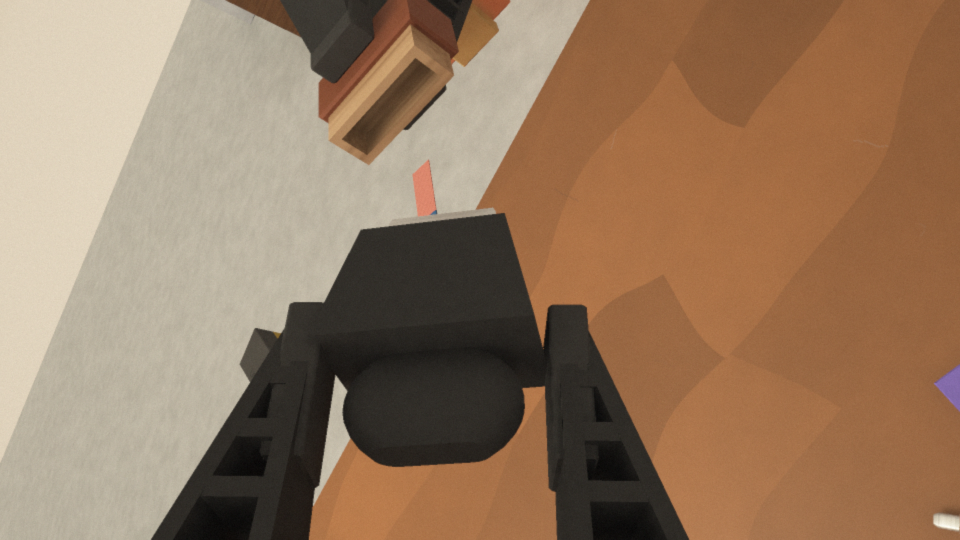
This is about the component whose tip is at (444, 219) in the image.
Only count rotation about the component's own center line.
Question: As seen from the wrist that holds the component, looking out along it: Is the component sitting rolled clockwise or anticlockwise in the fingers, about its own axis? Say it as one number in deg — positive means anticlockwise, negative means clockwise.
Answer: +11
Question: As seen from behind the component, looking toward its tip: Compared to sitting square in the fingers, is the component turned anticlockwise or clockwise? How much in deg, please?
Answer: 11 degrees anticlockwise
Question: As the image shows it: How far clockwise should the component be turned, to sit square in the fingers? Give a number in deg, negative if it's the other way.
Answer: +11
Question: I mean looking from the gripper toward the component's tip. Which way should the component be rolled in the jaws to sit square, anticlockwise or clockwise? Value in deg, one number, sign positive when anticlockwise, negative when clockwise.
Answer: -11
